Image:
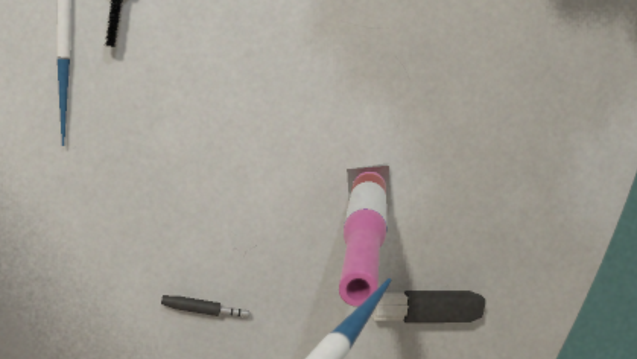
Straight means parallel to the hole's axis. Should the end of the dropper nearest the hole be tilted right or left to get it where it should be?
left
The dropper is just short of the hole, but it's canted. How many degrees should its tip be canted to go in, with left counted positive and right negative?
+16°
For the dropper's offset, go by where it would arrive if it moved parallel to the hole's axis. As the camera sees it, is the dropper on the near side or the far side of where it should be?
the near side
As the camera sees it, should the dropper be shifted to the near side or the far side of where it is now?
the far side
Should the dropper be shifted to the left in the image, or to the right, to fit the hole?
It should be shifted to the left.
